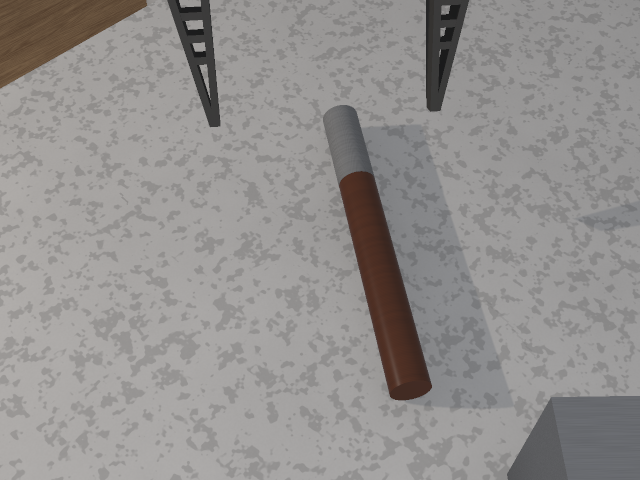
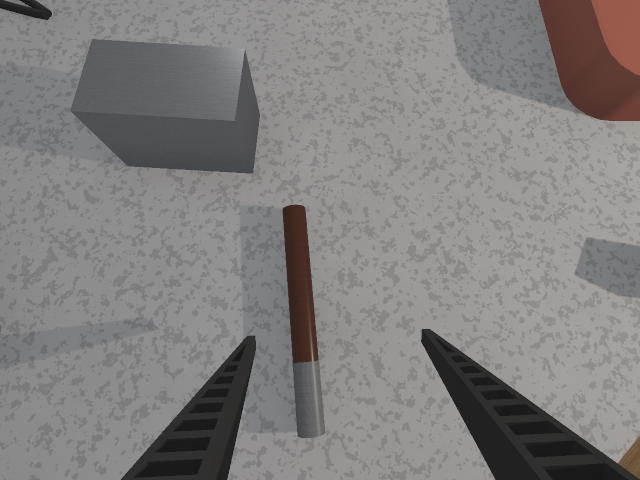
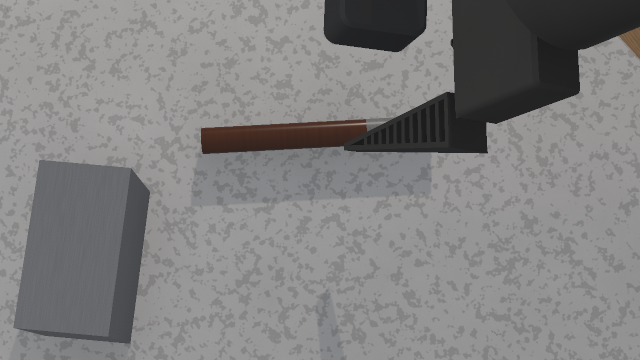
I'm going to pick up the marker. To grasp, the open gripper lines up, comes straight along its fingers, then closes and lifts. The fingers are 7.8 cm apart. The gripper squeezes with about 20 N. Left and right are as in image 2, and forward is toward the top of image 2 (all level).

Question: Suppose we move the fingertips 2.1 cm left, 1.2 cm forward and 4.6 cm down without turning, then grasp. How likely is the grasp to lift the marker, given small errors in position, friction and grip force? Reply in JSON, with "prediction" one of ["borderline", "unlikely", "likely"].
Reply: {"prediction": "unlikely"}

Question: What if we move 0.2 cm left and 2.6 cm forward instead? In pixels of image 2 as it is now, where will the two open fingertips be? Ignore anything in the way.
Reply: [254, 286] and [412, 281]

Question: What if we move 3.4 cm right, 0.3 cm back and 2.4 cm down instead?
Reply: [325, 347] and [470, 342]

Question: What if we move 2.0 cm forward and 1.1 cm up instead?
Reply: [254, 296] and [424, 290]

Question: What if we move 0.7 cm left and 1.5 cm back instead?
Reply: [239, 375] and [409, 368]
